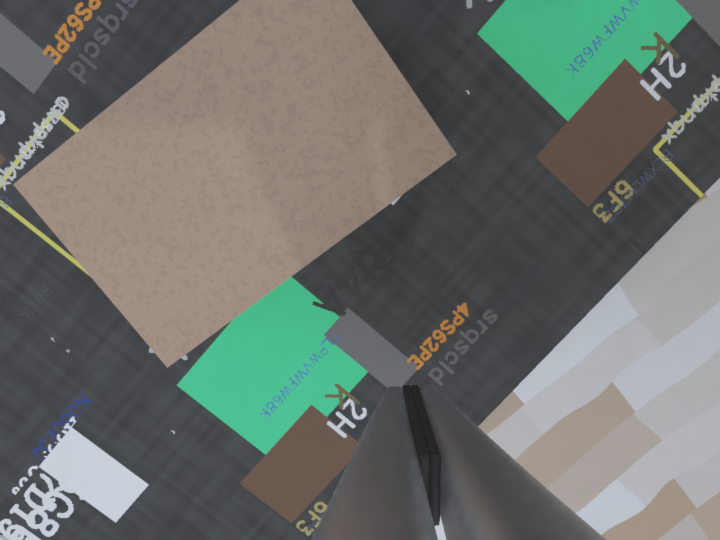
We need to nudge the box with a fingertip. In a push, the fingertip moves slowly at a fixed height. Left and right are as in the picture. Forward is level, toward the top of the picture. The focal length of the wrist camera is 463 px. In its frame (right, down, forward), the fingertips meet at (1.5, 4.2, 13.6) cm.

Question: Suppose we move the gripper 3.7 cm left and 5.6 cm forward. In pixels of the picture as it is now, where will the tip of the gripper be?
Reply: (278, 218)

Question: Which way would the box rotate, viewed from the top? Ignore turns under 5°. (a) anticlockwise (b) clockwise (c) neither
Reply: c

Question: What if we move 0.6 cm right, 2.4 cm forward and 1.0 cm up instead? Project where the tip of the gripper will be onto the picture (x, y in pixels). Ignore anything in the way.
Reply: (440, 344)

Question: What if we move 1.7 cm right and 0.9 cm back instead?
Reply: (468, 440)
